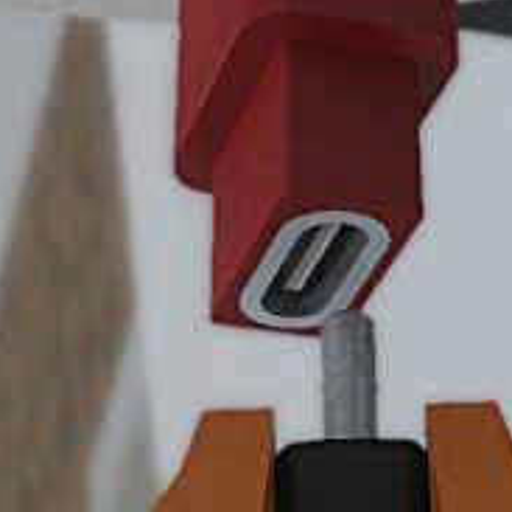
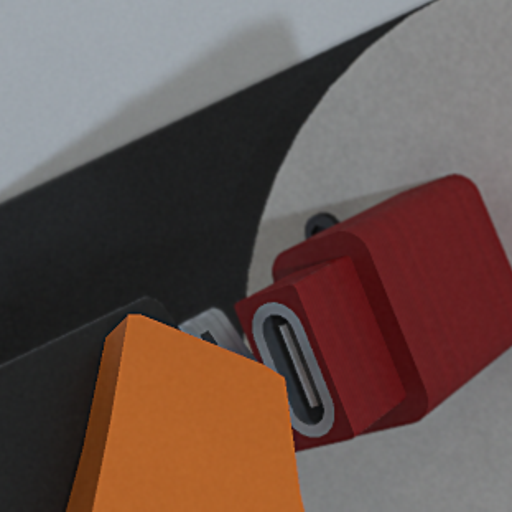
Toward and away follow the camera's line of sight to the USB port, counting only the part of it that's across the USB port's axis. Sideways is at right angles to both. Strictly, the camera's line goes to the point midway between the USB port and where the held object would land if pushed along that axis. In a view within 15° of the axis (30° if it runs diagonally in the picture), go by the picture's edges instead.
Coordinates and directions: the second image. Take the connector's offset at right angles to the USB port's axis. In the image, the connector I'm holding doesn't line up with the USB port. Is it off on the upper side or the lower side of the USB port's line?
upper
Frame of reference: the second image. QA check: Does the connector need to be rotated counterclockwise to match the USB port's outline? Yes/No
No
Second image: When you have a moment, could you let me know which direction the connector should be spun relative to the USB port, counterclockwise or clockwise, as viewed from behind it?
Clockwise
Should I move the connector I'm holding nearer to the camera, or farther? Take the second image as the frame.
I should move it nearer.
